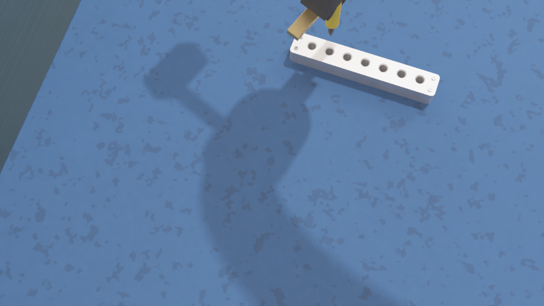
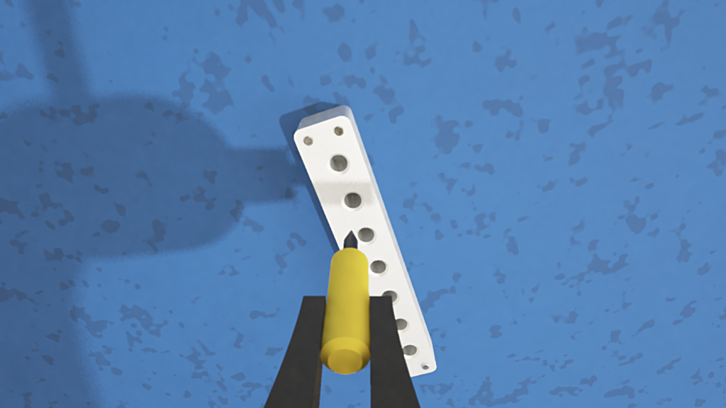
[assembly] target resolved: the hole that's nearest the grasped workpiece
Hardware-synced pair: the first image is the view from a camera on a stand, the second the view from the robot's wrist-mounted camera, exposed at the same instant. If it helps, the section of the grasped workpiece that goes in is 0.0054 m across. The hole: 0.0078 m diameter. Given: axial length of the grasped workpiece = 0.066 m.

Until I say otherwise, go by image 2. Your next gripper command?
Shift the grasped workpiece 1.1 mm to the far side. Then push it straight in.
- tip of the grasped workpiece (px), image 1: (330, 35)
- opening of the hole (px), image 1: (329, 51)
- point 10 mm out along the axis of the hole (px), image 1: (330, 46)
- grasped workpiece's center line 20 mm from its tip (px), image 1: (331, 24)
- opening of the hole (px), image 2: (352, 201)
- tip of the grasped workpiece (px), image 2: (351, 230)
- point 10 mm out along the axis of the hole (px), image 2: (352, 212)
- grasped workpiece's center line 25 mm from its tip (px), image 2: (349, 268)
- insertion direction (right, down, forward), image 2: [0.00, -0.44, 0.90]
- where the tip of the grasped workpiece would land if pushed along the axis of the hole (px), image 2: (352, 199)
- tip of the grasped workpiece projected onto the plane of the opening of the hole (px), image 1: (328, 50)
